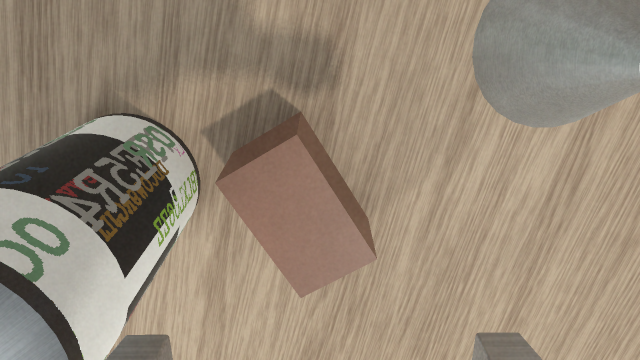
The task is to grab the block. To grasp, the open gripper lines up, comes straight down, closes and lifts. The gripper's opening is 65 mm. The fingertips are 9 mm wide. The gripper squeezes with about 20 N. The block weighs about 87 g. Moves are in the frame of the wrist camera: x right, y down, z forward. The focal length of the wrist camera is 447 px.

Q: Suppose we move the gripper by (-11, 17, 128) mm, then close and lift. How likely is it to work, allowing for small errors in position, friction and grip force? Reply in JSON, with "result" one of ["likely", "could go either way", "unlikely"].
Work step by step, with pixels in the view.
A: Open fingertips: (234, 287) and (363, 286)
Their height above the table: 15 mm
Way in: clear.
Between the pads: nothing. They close 7 mm to the side of it.
Answer: {"result": "unlikely"}

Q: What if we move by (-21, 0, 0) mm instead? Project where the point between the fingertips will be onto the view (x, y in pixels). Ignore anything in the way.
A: (224, 351)

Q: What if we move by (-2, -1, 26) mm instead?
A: (316, 311)

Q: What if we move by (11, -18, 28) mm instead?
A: (360, 247)

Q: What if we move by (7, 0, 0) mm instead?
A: (357, 351)
